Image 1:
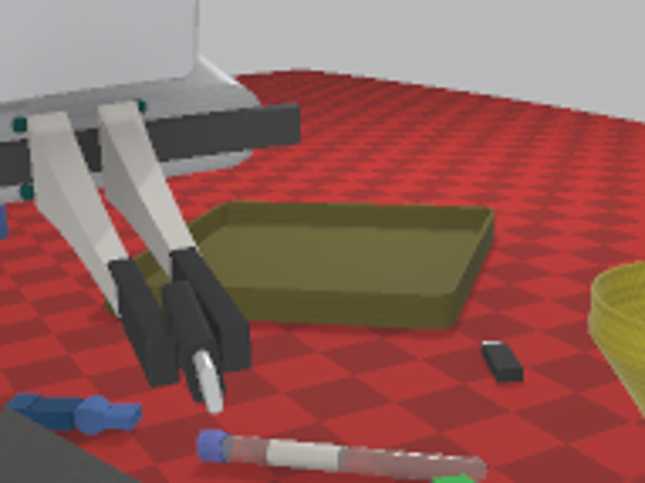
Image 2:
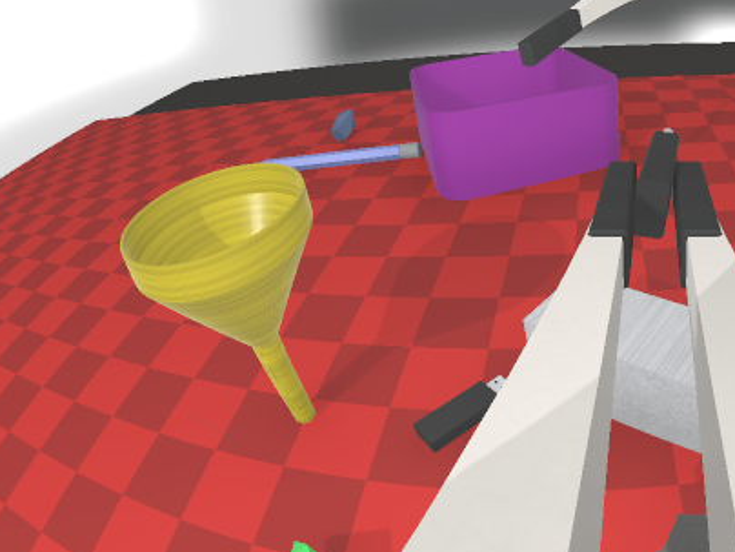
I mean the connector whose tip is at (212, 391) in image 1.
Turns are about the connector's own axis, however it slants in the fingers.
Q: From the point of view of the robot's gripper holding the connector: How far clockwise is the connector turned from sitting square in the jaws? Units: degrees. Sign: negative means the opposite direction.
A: 6
